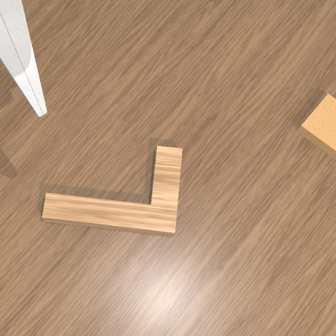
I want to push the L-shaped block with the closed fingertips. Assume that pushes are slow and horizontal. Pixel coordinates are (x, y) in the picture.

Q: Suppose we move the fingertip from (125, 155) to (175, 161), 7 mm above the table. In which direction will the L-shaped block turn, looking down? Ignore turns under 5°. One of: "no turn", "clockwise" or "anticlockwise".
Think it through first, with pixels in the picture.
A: In the picture, it goes mostly right.
The center of mass is at (128, 202).
The push's line passes above the center of mass.
Pushing right, above the center of mass, turns it clockwise.
Answer: clockwise
